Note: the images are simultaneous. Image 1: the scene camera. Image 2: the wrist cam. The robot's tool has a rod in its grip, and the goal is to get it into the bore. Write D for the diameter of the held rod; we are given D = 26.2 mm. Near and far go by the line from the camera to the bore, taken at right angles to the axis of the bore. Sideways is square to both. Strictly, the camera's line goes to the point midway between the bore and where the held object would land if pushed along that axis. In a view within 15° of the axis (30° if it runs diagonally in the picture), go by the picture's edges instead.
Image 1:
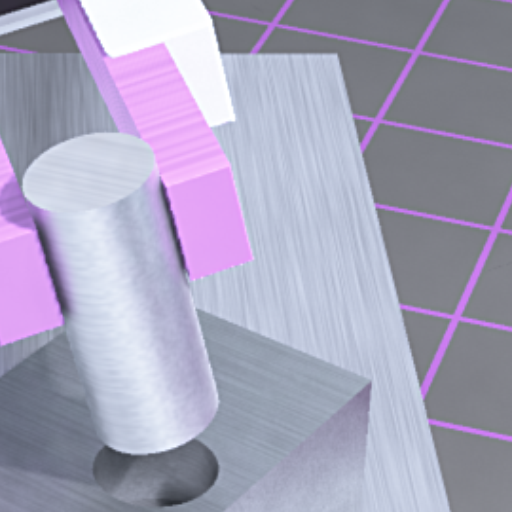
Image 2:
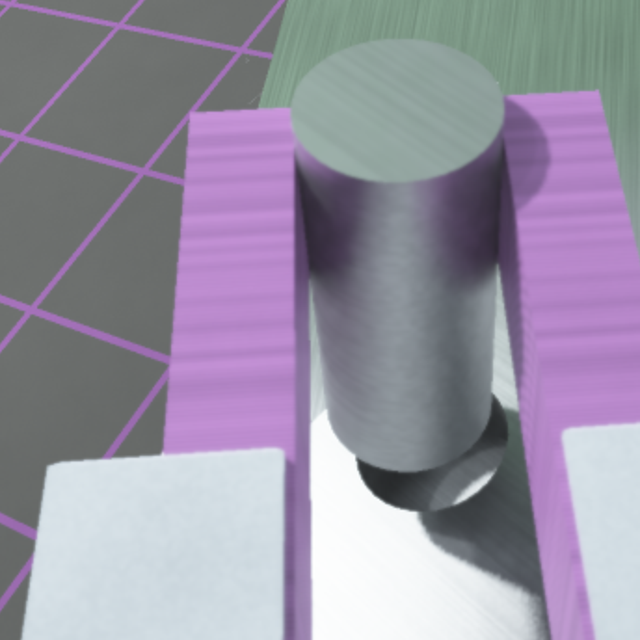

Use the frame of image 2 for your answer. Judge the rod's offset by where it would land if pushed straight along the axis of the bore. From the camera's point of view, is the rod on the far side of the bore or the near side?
The near side
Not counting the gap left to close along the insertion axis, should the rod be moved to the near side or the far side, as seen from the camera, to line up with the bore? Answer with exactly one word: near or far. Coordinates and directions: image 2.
far
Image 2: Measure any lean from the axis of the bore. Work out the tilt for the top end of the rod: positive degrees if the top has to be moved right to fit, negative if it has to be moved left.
-14°
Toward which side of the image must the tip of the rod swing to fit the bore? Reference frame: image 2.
Right
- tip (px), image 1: (156, 411)
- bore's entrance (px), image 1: (155, 467)
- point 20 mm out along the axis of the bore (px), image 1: (158, 390)
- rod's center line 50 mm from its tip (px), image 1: (102, 220)
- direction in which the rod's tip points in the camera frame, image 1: [0.14, 0.82, 0.56]
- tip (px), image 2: (408, 400)
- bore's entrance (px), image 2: (430, 440)
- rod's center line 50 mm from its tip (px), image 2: (400, 176)
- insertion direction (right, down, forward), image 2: [0.25, 0.63, 0.73]
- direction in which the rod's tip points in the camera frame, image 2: [0.01, 0.68, 0.74]
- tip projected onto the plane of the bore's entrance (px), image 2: (431, 445)
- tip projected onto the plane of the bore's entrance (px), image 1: (154, 464)
